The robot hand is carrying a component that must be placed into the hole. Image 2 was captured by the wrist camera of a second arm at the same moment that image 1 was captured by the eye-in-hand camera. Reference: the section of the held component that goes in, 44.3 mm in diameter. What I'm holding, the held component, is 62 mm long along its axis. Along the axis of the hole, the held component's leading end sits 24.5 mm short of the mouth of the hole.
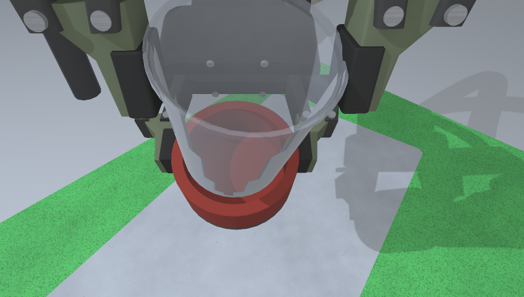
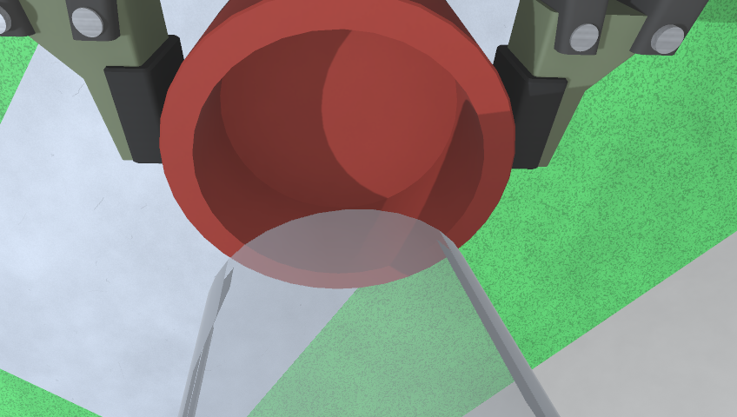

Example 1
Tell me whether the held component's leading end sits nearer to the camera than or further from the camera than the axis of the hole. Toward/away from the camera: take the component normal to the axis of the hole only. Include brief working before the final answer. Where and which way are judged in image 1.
Image 1: leading end at (233, 150), hole at (235, 152)
Image 2: leading end at (342, 310), hole at (340, 176)
Let g be the gap along the axis, d the offset away from image 1's camera, and s the offset to the right in image 1
s ≈ -0.7 mm
In image 1 it looks 1.3 mm out along the axis: 0.44 g + 0.9 d = 1.3
In image 2 it looks 22.7 mm out along the axis: 0.58 g - 0.81 d - 0.07 s = 22.7
Solving: g = 24.4 mm, d = -10.5 mm
Final answer: Nearer
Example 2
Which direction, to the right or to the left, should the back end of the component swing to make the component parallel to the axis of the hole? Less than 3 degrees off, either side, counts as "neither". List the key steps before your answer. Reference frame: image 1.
Leading end at (233, 150)
50 mm back along its center line: (245, 77)
If it were straight, that would be at (225, 77)
The difference has a component of 19.1 px to the right
At about 3.25 px/mm, that's 19.1 / 3.25 = 5.9 mm
Its back end leans asin(5.9 / 50) = 7° that way, so its leading end points to the left
Final answer: Left
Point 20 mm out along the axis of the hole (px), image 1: (233, 134)
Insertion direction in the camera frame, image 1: [-0.01, 0.45, 0.89]
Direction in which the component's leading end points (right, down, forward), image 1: [-0.12, 0.45, 0.88]
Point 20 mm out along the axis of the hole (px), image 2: (340, 247)
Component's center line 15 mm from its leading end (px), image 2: (356, 394)
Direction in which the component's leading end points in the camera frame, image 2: [-0.15, -0.62, 0.77]
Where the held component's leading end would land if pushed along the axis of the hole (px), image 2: (341, 217)
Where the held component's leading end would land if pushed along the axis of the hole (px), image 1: (236, 171)
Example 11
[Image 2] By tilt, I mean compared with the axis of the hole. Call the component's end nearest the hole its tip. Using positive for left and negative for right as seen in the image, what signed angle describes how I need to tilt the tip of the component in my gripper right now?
-7°
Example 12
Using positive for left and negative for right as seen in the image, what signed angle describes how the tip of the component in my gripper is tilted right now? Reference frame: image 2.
7°
